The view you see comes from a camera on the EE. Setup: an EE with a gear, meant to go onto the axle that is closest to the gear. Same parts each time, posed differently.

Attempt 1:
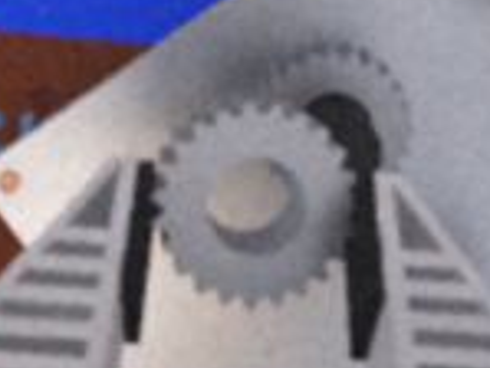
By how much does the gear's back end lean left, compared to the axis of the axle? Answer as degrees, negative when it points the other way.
-7
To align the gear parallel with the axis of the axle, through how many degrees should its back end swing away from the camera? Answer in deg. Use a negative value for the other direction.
4
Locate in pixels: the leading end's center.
[245, 185]
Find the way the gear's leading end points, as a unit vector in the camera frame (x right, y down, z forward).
[-0.09, -0.03, 1.00]

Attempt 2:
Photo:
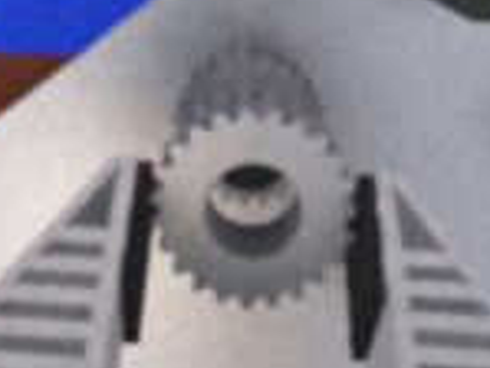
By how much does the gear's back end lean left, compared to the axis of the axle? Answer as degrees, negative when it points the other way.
0
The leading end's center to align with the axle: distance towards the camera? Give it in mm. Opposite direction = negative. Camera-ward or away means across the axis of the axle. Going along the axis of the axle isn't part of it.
0
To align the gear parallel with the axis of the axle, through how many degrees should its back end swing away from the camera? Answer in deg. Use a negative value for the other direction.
0
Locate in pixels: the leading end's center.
[251, 180]
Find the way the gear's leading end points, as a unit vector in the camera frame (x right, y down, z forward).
[0.02, -0.12, 0.99]

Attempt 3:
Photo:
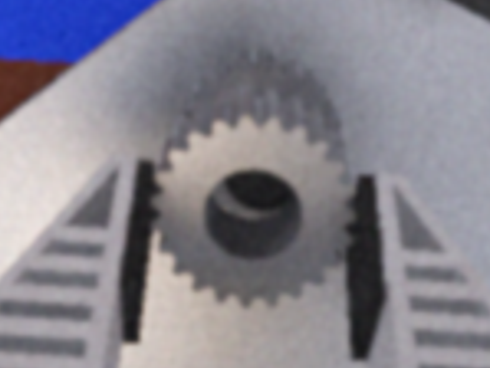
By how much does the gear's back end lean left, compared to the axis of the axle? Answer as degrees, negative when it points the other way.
1
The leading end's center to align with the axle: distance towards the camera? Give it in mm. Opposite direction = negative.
0
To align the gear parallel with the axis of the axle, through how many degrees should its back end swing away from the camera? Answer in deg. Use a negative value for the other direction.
-5
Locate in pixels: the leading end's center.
[252, 176]
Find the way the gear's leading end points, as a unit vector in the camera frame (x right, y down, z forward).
[0.03, -0.21, 0.98]

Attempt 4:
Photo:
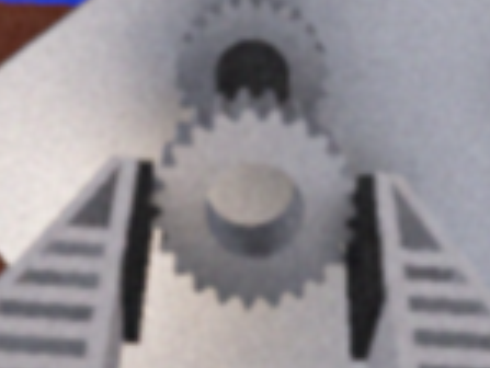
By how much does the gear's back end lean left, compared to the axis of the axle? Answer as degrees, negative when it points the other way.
-2
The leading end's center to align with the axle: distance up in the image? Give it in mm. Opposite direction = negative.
10
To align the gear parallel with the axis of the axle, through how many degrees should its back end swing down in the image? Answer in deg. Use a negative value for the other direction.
0
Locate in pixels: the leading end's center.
[250, 181]
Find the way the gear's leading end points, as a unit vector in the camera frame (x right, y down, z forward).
[-0.01, -0.11, 0.99]
